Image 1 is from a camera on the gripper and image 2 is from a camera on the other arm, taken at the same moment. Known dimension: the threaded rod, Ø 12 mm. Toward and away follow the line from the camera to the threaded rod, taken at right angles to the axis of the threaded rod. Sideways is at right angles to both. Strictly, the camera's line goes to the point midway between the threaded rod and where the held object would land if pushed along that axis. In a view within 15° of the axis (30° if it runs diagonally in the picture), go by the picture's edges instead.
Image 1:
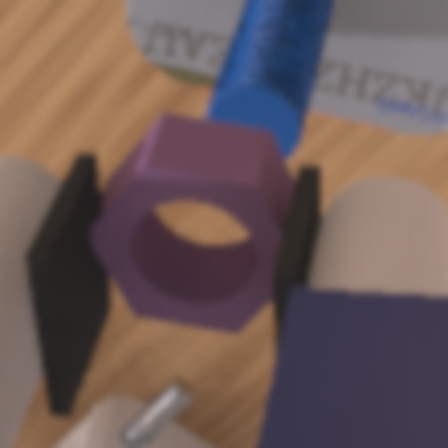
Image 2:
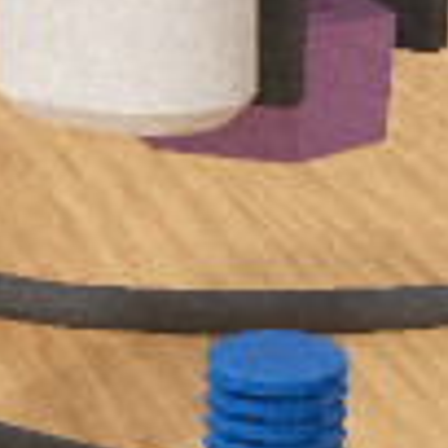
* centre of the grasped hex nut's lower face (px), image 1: (209, 195)
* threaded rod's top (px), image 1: (252, 128)
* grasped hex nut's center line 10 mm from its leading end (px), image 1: (193, 252)
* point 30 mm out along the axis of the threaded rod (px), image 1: (208, 280)
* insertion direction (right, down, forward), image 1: [-0.02, -0.50, 0.87]
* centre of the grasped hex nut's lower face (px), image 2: (244, 128)
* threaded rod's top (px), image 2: (277, 352)
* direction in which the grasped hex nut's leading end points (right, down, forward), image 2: [-0.07, 0.93, 0.35]
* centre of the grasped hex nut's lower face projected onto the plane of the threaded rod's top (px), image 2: (239, 352)
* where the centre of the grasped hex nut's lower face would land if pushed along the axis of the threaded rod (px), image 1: (237, 109)
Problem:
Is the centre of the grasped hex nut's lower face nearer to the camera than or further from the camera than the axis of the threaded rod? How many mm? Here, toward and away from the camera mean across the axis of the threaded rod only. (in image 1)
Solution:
nearer, 1.9 mm
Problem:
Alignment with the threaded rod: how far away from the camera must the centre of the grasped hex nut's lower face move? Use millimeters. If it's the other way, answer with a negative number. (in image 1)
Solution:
1.9
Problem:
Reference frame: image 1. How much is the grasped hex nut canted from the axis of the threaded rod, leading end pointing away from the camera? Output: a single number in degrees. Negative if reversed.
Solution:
-1.8
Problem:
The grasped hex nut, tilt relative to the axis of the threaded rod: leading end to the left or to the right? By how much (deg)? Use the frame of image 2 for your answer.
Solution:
left, 2.0°
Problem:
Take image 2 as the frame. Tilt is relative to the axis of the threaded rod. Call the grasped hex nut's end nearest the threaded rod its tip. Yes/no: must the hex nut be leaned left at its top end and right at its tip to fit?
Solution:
yes
